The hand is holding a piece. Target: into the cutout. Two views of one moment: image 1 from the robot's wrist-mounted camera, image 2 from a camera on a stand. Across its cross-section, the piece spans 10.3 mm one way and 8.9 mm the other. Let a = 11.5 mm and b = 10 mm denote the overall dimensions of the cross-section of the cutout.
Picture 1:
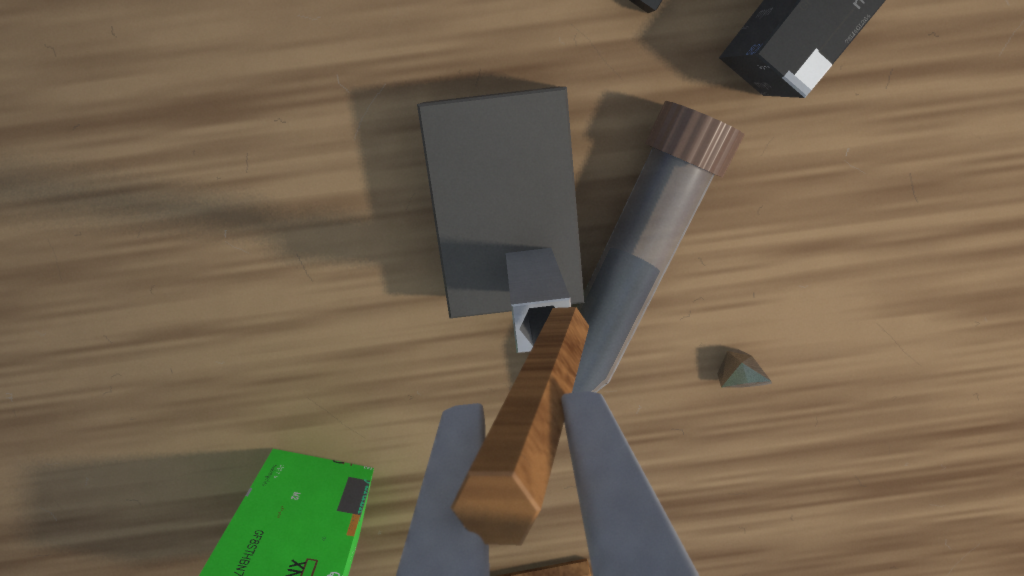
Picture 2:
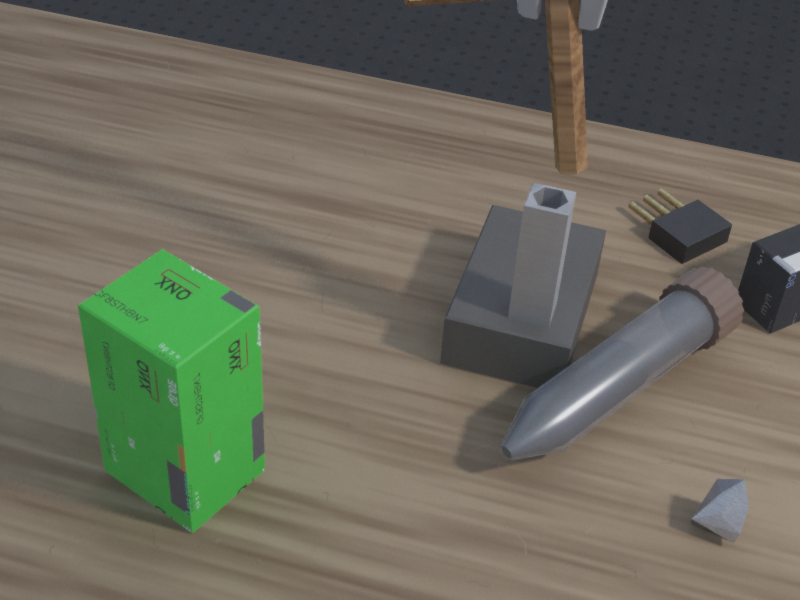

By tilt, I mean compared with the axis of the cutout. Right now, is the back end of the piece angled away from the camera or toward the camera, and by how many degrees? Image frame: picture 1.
Toward the camera, 9 degrees
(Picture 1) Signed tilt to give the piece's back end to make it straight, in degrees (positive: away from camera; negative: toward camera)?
+9°
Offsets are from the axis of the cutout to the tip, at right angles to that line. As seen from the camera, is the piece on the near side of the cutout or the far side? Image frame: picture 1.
near
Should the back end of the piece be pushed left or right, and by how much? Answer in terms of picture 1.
Right, 11°
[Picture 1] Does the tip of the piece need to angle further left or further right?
Further left
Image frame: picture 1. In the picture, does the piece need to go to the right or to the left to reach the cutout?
It needs to go to the left.
